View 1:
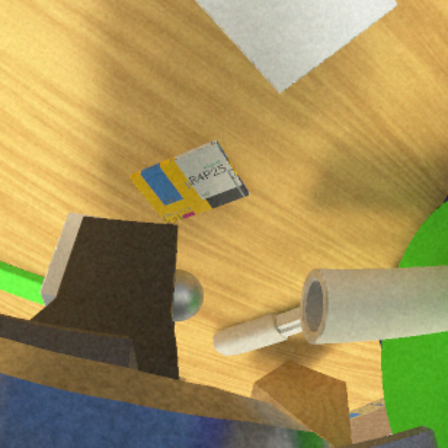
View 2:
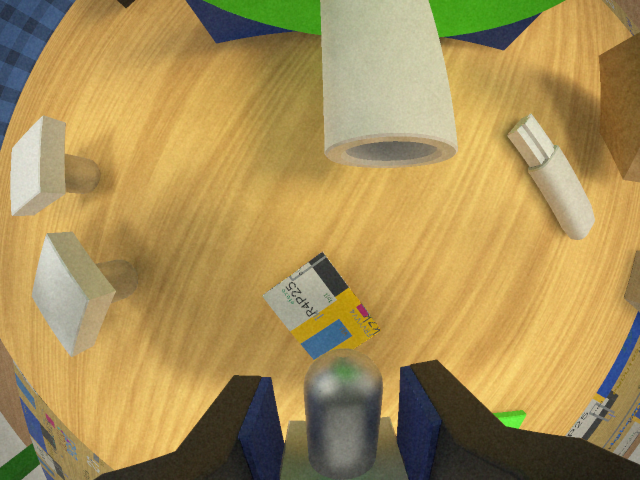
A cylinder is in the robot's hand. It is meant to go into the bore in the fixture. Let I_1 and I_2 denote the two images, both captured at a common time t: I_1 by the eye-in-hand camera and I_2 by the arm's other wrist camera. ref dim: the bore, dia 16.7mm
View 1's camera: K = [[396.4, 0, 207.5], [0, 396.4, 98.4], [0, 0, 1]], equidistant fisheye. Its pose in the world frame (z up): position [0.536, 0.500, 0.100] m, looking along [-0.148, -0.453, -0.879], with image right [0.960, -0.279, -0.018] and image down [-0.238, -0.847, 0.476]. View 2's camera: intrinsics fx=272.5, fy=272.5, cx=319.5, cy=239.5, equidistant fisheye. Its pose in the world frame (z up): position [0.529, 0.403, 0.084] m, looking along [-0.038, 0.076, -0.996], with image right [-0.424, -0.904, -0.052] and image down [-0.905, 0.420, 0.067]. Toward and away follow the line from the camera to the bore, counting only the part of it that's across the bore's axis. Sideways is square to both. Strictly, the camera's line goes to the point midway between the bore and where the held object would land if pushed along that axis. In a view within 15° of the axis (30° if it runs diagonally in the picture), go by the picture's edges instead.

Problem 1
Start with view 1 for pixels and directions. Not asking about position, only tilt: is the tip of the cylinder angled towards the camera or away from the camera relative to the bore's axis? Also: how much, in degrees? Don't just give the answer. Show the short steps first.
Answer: Tip at [203, 297]
30 mm back along its center line: [92, 283]
If it were straight, that would be at [92, 283]
The difference has a component of 0.1 px away from the camera
At about 0.66 px/mm, that's 0.1 / 0.66 = 0.2 mm
Its rear end leans asin(0.2 / 30) = 0° that way
So: 0°
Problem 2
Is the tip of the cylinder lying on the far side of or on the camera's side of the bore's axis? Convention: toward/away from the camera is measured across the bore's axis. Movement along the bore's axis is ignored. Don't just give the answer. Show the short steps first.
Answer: View 1: tip at [203, 297], bore at [312, 306]
View 2: tip at [343, 353], bore at [391, 155]
Let g be the gap along the axis, d the offset away from view 1's camera, and s the offset downward in view 1
s ≈ -1.1 mm
In view 1 it looks 28.8 mm out along the axis: 0.94 g + 0.35 d = 28.8
In view 2 it looks -8.1 mm across the axis (right is positive): 0.7 d + 0.71 s = -8.1
Solving: g = 34.5 mm, d = -10.5 mm
So: camera's side
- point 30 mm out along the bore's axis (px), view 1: [215, 302]
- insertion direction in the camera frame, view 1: [0.99, 0.13, 0.05]
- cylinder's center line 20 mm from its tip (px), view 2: [342, 434]
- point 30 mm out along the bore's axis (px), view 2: [392, 318]
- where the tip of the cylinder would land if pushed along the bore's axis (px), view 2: [340, 148]
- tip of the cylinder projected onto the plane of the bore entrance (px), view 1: [324, 302]
